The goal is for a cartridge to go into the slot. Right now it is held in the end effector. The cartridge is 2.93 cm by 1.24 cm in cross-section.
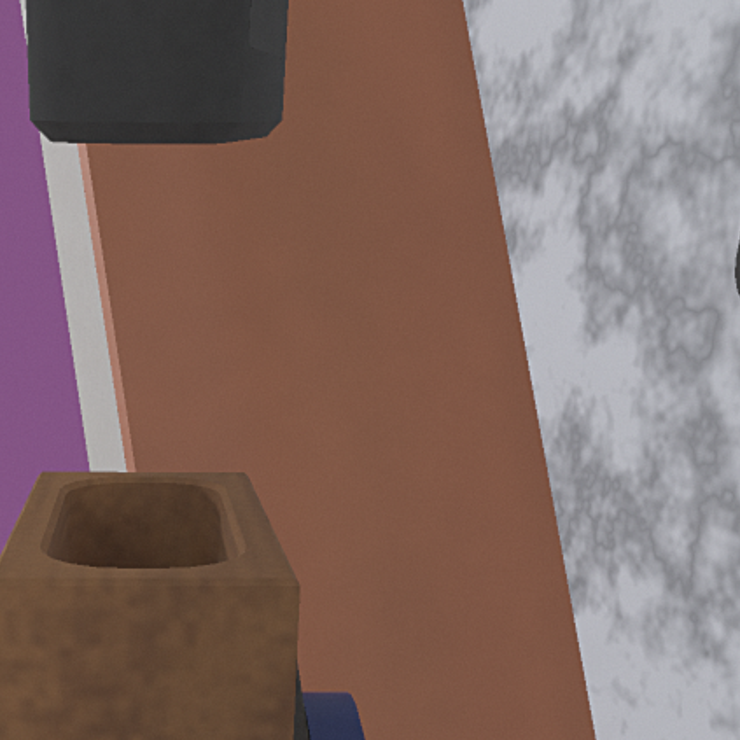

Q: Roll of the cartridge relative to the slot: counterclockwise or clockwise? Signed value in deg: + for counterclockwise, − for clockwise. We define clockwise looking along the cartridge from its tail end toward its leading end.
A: -13.1
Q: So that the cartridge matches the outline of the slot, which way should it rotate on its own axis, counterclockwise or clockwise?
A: counterclockwise
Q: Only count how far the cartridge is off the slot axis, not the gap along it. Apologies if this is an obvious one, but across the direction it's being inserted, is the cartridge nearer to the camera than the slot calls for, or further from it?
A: nearer
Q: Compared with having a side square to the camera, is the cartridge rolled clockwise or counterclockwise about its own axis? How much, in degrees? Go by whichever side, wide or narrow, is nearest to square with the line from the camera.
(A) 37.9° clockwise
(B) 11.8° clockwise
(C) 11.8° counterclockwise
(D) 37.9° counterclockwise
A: B
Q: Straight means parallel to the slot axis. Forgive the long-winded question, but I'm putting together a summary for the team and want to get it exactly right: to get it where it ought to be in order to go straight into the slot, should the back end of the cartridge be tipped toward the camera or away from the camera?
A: Away
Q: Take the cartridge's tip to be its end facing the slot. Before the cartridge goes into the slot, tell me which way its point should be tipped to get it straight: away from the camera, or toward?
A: Toward
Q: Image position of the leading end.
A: [170, 139]
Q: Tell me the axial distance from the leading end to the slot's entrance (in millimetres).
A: 26
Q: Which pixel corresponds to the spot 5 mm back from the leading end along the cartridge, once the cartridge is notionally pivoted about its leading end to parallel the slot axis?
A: [171, 54]
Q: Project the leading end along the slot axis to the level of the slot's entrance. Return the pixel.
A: [167, 524]
